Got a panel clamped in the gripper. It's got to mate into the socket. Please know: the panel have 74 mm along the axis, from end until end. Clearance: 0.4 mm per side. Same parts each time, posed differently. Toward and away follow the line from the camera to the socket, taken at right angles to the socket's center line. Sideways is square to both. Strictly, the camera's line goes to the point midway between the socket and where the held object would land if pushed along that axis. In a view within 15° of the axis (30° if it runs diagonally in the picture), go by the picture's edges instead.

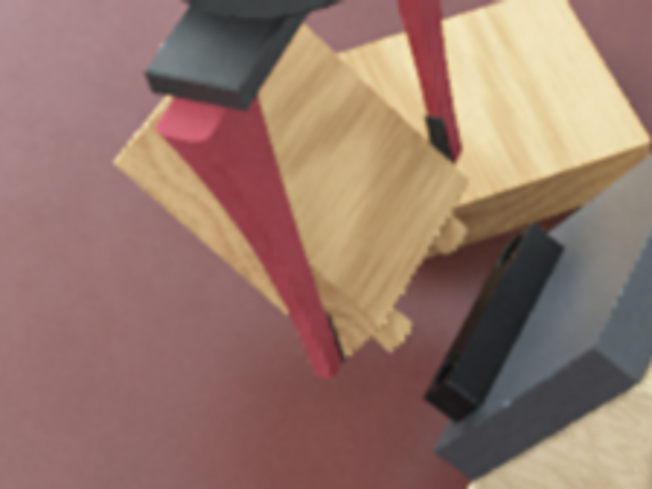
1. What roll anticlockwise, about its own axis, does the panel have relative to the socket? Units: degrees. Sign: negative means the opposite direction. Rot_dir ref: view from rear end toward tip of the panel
13
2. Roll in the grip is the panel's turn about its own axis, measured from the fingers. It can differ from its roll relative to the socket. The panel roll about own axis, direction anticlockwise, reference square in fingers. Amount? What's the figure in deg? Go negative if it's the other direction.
13
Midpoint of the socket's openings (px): x=478, y=309
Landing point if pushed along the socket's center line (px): x=470, y=320

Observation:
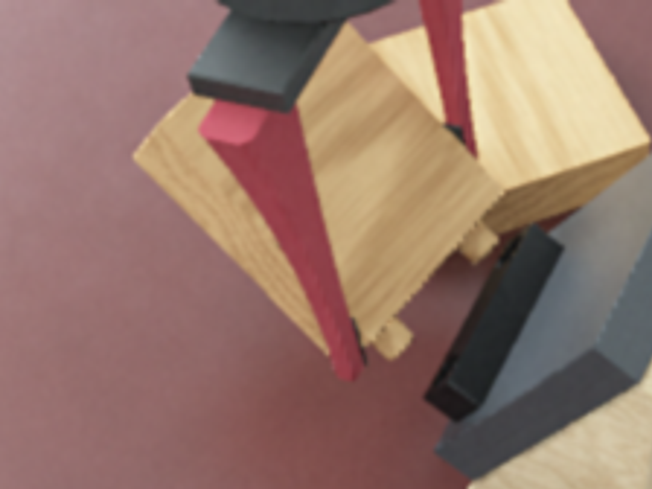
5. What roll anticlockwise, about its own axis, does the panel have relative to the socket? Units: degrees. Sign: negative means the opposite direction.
1
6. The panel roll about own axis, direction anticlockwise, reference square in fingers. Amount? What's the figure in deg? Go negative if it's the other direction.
0
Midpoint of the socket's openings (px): x=478, y=309
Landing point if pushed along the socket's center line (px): x=467, y=316

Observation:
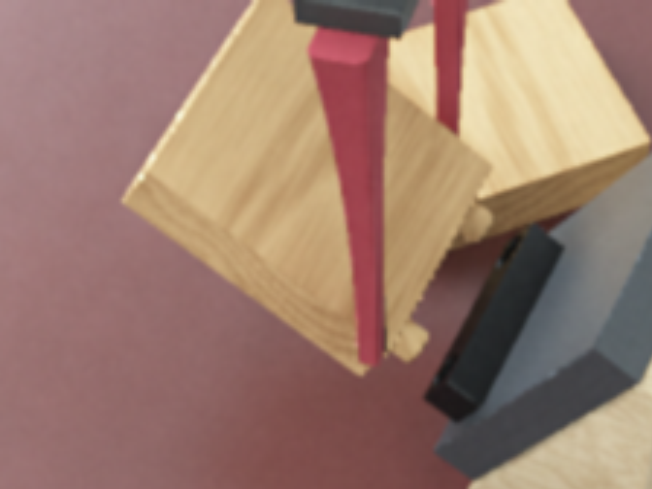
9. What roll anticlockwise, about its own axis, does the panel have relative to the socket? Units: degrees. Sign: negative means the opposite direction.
0
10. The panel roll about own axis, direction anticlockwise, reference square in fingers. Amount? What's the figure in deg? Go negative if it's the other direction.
-15
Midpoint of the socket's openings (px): x=478, y=309
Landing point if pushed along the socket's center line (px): x=478, y=308

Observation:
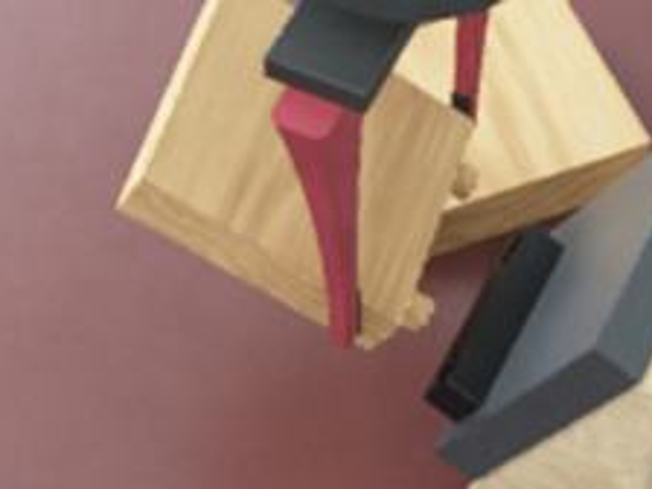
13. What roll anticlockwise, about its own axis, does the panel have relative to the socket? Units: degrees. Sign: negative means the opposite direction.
0
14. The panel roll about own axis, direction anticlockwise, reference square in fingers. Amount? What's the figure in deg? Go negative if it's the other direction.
0
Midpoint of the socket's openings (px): x=478, y=309
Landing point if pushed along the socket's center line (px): x=491, y=284

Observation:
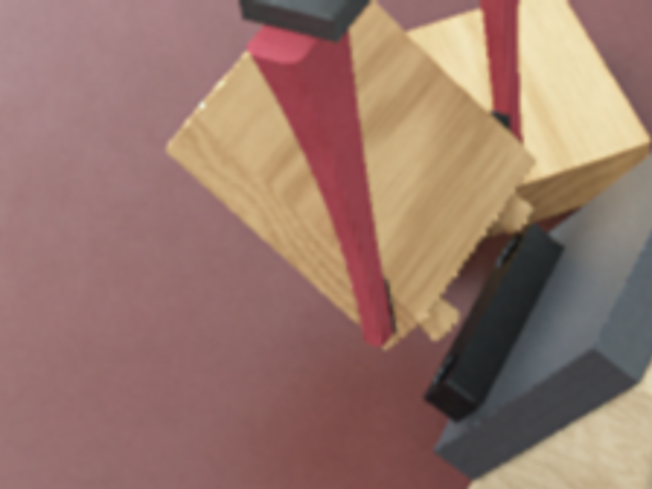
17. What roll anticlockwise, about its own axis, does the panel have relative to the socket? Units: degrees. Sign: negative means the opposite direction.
3
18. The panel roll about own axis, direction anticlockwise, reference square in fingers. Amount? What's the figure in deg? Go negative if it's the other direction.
0
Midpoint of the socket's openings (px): x=478, y=309
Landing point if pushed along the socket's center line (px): x=498, y=284
